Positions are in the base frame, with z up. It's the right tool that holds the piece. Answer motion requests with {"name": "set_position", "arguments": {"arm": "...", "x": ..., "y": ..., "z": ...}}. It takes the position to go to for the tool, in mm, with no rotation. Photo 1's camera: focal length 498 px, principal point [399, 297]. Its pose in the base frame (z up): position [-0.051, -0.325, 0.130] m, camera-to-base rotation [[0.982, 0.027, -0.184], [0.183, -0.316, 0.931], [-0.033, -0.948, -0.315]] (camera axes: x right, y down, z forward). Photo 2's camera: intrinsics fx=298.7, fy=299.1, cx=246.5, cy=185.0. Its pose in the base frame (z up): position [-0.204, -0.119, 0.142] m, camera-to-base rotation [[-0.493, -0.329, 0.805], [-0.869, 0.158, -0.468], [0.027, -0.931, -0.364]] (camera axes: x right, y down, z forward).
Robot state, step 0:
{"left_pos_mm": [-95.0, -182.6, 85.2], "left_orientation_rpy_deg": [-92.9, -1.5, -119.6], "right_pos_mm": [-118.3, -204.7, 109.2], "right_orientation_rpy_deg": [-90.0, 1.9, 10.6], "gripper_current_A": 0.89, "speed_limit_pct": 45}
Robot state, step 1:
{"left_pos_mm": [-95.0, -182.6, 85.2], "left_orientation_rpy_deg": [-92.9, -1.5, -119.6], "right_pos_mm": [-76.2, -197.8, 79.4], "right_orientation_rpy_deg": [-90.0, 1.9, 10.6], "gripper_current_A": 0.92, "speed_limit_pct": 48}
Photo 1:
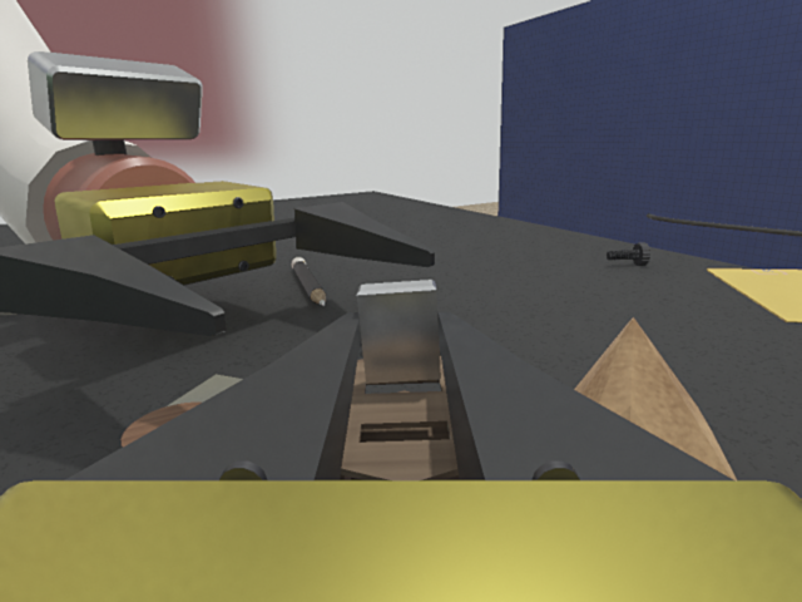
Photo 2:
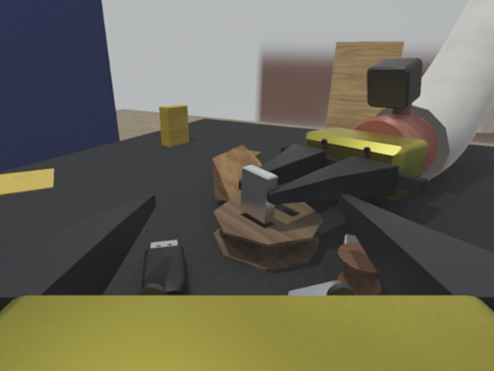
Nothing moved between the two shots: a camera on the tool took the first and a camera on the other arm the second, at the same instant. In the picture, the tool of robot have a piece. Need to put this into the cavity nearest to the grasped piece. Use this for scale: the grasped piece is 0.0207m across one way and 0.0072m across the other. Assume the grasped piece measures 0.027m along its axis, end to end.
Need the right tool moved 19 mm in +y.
{"name": "set_position", "arguments": {"arm": "right", "x": -76.2, "y": -178.8, "z": 79.4}}
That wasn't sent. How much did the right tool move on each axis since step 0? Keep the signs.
[42.1, 6.9, -29.8]
